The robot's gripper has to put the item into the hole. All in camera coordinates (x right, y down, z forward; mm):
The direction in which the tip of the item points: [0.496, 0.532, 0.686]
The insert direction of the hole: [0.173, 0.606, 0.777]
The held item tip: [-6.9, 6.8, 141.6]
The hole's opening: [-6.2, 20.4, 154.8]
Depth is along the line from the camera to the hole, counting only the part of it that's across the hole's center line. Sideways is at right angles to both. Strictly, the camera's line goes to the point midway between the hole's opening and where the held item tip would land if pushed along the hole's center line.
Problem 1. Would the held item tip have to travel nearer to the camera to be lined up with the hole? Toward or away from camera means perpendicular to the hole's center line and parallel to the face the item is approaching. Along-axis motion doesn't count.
yes
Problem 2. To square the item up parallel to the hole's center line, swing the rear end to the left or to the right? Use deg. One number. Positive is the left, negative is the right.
-18.7
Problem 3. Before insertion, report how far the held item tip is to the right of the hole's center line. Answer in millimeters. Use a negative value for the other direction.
3.2
